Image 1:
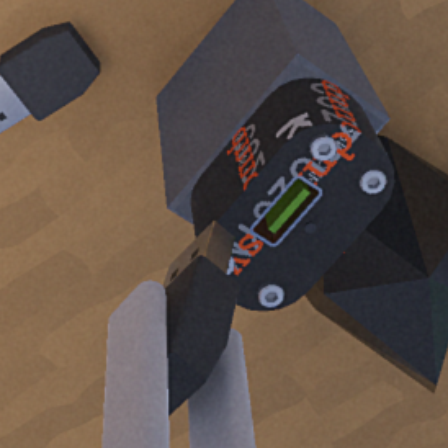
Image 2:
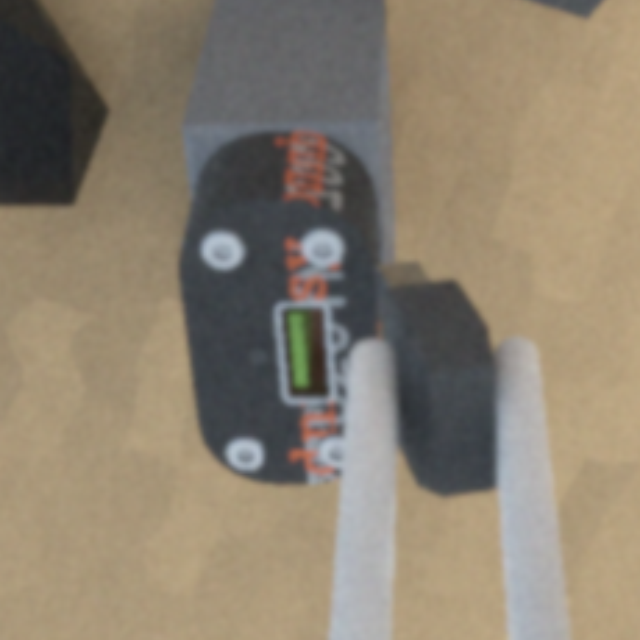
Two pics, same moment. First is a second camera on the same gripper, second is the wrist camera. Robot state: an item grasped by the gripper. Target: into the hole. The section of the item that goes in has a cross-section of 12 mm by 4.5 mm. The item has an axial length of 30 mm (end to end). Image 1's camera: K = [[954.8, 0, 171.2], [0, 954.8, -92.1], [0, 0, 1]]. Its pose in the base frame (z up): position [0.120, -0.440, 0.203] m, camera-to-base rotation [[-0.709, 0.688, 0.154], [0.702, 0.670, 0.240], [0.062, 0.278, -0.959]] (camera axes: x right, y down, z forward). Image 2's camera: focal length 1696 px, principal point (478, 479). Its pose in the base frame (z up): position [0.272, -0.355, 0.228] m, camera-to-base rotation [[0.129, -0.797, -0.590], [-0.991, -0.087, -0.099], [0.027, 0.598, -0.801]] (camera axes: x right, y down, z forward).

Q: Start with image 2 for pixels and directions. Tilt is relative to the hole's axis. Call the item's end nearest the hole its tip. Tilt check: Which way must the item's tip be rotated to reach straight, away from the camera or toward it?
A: The tip must be rotated 10.8° toward the camera.
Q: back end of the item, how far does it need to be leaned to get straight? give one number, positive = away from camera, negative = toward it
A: +10.8°
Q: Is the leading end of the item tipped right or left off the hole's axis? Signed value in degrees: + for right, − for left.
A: -11.2
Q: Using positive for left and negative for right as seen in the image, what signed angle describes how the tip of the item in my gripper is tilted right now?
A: 11.2°
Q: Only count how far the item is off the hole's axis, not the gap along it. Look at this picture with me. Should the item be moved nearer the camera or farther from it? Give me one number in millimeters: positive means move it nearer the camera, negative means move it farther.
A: -11 mm
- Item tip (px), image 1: (202, 251)
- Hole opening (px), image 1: (285, 211)
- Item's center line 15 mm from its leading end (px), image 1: (184, 314)
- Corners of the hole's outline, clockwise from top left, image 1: (297, 176), (320, 192), (274, 244), (251, 230)
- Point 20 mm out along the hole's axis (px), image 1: (309, 289)
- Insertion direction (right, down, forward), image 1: [-0.06, -0.28, 0.96]
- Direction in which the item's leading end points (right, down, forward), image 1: [0.21, -0.27, 0.94]
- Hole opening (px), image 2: (305, 353)
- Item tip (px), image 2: (400, 314)
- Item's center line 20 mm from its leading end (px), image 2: (441, 388)
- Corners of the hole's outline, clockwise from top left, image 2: (279, 306), (324, 305), (331, 398), (287, 399)
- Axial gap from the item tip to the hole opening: 8 mm
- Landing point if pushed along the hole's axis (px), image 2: (401, 275)
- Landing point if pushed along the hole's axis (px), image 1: (197, 220)
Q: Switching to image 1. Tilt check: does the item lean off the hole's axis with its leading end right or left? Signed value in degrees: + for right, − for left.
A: 15.2
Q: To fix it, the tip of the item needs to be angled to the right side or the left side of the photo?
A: It needs to be angled to the left side.
